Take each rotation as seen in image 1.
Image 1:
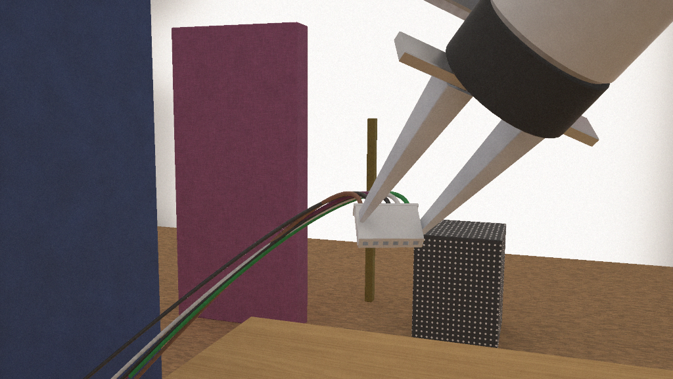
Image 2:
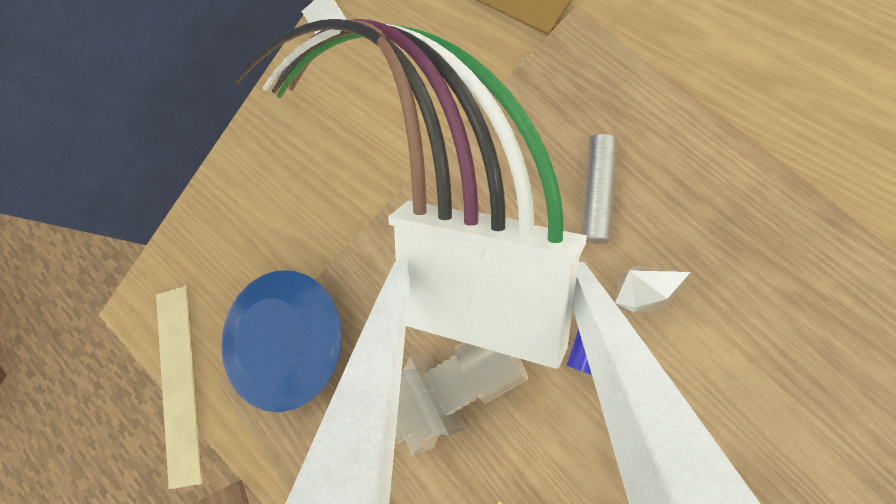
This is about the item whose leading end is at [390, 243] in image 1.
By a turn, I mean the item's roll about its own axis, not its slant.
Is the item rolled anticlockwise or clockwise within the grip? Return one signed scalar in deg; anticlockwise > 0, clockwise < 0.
24.6
